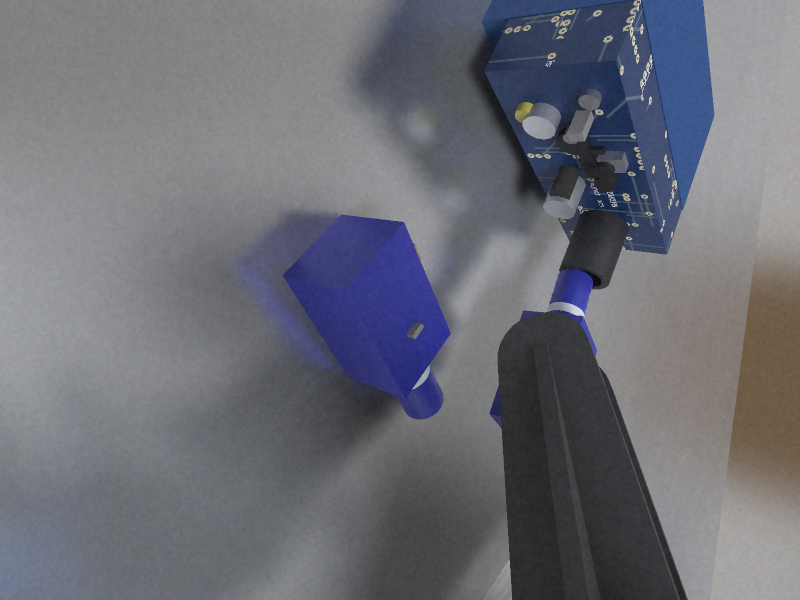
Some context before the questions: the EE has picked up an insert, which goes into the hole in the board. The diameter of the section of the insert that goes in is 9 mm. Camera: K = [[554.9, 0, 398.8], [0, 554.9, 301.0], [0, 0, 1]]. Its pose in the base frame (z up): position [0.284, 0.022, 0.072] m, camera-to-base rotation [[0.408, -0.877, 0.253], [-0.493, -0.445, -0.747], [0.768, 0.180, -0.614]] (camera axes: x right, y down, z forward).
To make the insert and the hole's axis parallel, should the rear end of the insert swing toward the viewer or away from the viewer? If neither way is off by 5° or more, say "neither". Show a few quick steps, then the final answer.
If it were straight, the insert would be seen about 66° from end-on
It's seen about 58° from end-on
Its rear end leans 66 - 58 = 8° toward the viewer, so its tip points away from the viewer
Answer: Away

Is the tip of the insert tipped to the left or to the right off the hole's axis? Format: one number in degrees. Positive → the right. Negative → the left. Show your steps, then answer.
Tip at (575, 278)
10 mm back along its center line: (566, 311)
If it were straight, that would be at (562, 312)
The difference has a component of 2.8 px to the right
At about 4.14 px/mm, that's 2.8 / 4.14 = 0.7 mm
Its rear end leans asin(0.7 / 10) = 4° that way, so its tip points to the left
Answer: -4

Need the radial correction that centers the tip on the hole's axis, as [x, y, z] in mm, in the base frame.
[0.0, -0.7, 1.6]

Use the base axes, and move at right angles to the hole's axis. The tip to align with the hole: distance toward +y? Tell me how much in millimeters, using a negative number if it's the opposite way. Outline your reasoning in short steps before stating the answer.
Move to the right ≈ 1.7 mm, along [0.00, -0.39, 0.92]
Move away from the viewer ≈ 0.0 mm, along [0.00, -0.92, -0.39]
y: 1.7 × -0.39 + 0.0 × -0.92 = -0.7 mm
Answer: -0.7

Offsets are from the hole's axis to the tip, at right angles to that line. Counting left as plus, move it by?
-1.7 mm

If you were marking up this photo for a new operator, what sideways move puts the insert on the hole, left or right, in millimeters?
Right, 1.7 mm

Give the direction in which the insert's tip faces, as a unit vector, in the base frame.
[0.99, -0.11, -0.12]

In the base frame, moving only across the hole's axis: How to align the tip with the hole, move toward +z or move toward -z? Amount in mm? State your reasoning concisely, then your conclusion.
Move to the right ≈ 1.7 mm, along [0.00, -0.39, 0.92]
Move away from the viewer ≈ 0.0 mm, along [0.00, -0.92, -0.39]
z: 1.7 × 0.92 + 0.0 × -0.39 = 1.6 mm
Answer: 1.6 mm +z
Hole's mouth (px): (583, 278)
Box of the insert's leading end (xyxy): [559, 268, 592, 287]
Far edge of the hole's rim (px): (580, 284)
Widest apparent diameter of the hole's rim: 37 px
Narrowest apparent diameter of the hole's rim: 14 px
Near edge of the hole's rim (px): (586, 271)
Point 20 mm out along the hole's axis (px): (557, 348)
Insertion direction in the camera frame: [0.41, -0.88, 0.25]
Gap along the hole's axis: 0.8 mm
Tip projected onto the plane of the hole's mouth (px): (576, 275)
